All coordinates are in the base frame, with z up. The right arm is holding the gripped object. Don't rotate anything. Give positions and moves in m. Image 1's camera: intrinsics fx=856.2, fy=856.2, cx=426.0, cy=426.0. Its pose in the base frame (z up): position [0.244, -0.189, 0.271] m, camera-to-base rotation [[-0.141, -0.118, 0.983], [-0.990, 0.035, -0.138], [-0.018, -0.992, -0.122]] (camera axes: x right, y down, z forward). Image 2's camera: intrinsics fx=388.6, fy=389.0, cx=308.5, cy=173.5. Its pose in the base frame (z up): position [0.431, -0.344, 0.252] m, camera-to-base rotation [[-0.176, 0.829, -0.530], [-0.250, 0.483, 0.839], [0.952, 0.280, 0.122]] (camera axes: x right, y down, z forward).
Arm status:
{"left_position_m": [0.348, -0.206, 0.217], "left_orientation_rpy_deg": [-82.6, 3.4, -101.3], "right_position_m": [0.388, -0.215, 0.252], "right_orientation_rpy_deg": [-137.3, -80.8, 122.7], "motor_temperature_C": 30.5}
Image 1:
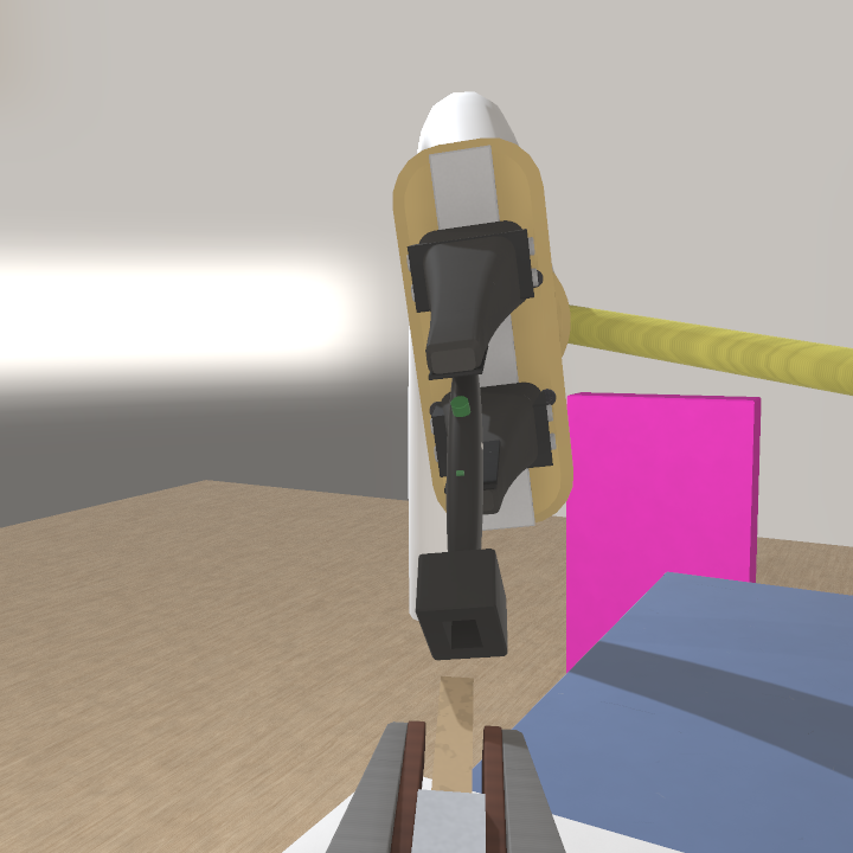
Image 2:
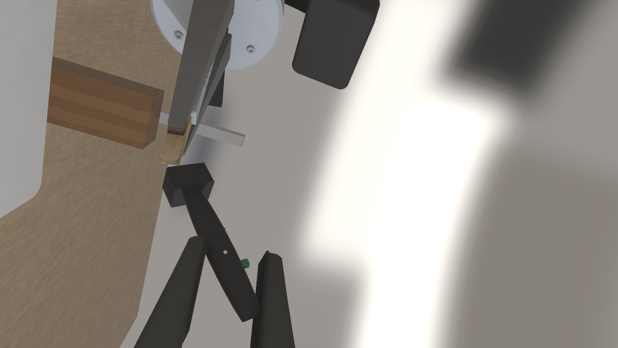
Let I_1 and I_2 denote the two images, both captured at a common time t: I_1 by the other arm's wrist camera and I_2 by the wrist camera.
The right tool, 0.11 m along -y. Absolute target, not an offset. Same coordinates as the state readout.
[0.388, -0.325, 0.252]
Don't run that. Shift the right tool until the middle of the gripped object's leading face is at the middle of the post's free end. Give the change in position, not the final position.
[-0.004, 0.002, -0.007]
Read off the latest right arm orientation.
[-137.3, -80.8, 122.7]
